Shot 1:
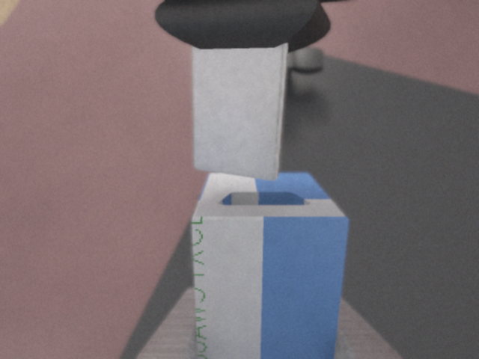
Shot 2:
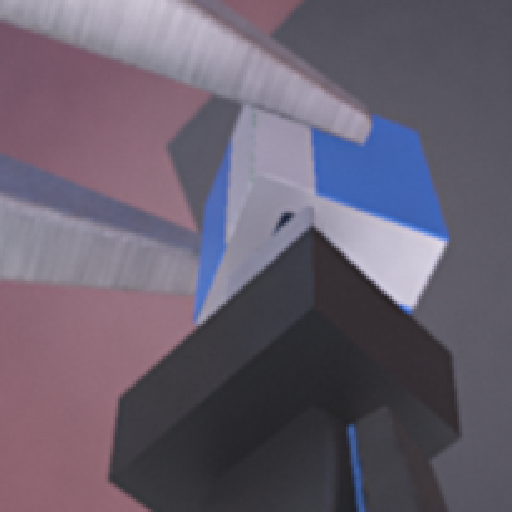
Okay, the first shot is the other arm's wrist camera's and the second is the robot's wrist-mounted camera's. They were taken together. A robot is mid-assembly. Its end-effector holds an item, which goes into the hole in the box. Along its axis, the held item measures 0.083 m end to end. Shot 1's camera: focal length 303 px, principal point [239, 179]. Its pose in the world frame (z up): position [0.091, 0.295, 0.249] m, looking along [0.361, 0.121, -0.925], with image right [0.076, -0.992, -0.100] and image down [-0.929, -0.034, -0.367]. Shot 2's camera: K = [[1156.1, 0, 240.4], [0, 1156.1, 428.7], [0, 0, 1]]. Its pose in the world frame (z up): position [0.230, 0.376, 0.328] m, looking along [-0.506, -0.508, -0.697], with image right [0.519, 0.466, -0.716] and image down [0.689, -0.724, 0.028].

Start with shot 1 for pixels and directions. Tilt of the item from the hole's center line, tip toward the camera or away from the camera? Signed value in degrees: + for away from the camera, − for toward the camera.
0
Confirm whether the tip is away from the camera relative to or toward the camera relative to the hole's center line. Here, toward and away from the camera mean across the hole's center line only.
toward
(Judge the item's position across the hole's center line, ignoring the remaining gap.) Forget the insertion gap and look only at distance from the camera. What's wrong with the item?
Too close to the camera.
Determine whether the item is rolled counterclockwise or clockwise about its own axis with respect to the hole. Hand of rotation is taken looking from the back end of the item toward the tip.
clockwise
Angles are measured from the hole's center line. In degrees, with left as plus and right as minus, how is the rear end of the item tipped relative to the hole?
-2°
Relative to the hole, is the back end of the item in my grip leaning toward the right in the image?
Yes
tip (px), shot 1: [239, 170]
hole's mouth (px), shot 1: [263, 198]
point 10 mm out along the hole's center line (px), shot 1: [264, 156]
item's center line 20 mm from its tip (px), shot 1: [243, 75]
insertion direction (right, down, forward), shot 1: [0.00, 0.96, 0.27]
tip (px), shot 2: [283, 255]
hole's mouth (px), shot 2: [286, 269]
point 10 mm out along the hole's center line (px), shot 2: [287, 297]
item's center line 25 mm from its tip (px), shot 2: [282, 335]
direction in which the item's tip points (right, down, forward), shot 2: [0.04, -0.59, 0.80]
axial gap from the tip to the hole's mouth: 0.74 cm
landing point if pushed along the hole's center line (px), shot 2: [283, 236]
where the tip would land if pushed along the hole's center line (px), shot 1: [239, 202]
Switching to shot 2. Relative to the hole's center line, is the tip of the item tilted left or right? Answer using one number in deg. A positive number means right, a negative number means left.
+1
